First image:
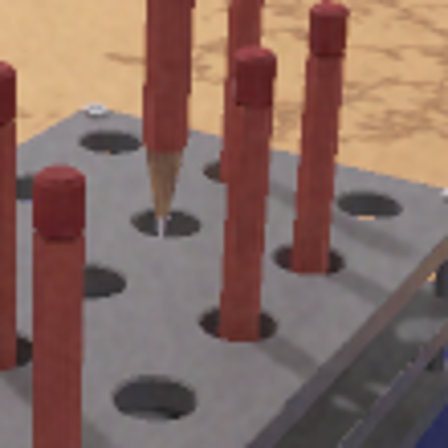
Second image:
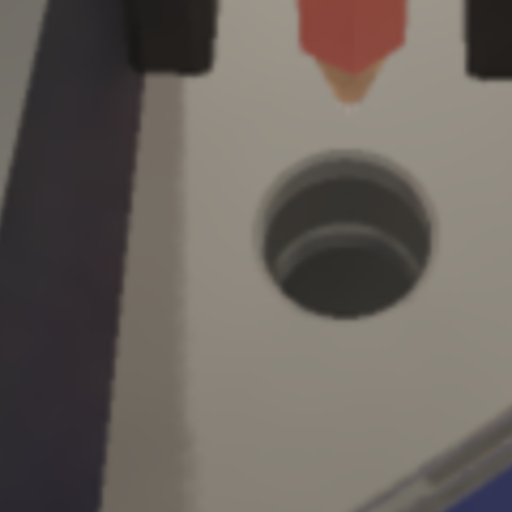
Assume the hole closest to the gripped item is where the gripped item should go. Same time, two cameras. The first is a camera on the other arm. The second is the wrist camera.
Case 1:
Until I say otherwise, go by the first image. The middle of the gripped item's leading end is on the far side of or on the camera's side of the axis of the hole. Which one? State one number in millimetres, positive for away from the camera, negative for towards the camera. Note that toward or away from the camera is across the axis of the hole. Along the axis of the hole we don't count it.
+1
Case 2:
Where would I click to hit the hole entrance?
(155, 397)
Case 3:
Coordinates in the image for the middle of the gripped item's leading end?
(161, 238)
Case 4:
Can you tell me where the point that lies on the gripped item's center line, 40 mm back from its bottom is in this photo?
(169, 18)
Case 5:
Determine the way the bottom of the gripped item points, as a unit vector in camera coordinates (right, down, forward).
[-0.06, 0.90, 0.42]
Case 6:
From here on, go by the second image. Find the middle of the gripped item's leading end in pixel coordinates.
(350, 109)
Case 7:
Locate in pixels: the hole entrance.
(346, 236)
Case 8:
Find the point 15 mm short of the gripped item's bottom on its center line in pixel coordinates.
(350, 35)
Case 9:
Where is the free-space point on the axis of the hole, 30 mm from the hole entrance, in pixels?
(346, 128)
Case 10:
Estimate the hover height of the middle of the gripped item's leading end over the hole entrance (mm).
31 mm
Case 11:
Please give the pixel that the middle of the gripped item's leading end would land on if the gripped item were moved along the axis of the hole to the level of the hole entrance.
(349, 225)
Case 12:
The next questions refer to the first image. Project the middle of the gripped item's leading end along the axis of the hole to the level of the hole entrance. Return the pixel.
(154, 394)
